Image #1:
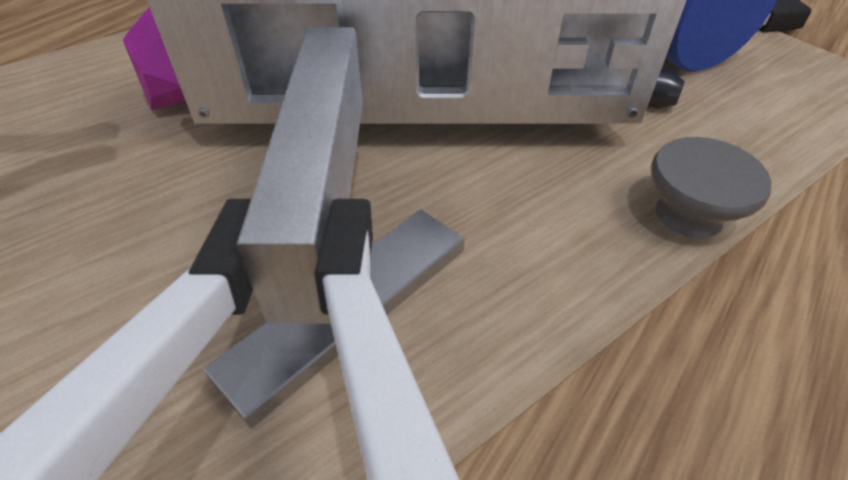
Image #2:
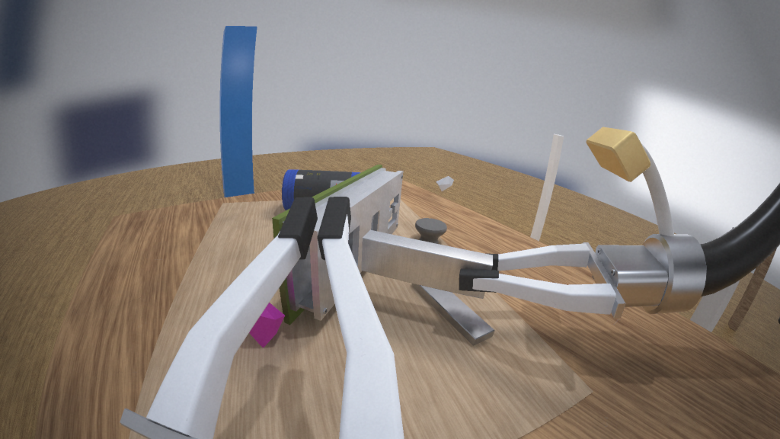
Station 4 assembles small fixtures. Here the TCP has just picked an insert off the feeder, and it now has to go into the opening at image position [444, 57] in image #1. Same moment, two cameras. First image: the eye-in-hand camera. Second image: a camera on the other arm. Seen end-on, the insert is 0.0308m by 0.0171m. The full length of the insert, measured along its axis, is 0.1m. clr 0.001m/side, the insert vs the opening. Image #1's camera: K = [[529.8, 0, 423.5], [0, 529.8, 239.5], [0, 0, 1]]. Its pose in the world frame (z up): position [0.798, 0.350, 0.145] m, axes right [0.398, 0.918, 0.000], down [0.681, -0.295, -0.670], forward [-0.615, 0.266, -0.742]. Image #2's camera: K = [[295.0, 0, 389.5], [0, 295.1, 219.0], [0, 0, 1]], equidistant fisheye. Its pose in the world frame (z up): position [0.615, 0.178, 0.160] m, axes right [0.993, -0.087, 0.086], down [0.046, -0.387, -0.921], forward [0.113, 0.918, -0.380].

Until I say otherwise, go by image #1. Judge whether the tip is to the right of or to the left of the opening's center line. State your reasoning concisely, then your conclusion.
Tip at [335, 68], opening at [444, 57]
Gap along the axis ≈ 7.5 mm
Pushed straight in, it lands at [338, 58]
Its miss has a component of 105.6 px left
Scale that way ≈ 2.68 px/mm
Offset = 105.6 / 2.68 = 39.4 mm
=> left
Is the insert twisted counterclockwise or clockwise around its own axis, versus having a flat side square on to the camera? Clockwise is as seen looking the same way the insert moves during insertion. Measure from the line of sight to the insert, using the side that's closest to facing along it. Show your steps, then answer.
Across its tip, its midline runs from [312, 68] to [359, 68]
Square to the camera, that would run from [312, 62] to [358, 75]
So it's rolled about 18° counterclockwise
=> counterclockwise
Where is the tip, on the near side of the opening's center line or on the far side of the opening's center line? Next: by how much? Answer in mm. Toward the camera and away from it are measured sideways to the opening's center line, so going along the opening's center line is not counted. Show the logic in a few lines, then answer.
Image #1: tip at [335, 68], opening at [444, 57]
Image #2: tip at [365, 250], opening at [374, 230]
Let g be the gap along the axis, d the offset away from image #1's camera, and s the offset to the right in image #1
s ≈ -39.4 mm
In image #1 it looks 1.4 mm out along the axis: 0.48 g + 0.86 d + 0.17 s = 1.4
In image #2 it looks -3.6 mm out along the axis: 0.95 g + 0.1 d + 0.29 s = -3.6
Solving: g = 7.7 mm, d = 5.1 mm
=> far side, 5.1 mm
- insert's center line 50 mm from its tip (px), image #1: [317, 154]
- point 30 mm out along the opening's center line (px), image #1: [446, 102]
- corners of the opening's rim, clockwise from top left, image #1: [418, 13], [472, 13], [466, 95], [418, 95]
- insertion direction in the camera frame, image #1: [0.00, -0.74, 0.67]
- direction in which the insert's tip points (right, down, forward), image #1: [0.00, -0.74, 0.68]
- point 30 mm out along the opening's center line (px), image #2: [405, 236]
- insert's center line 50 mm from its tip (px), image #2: [425, 263]
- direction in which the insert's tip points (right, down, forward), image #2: [-0.95, -0.19, 0.27]
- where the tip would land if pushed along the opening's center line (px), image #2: [357, 248]
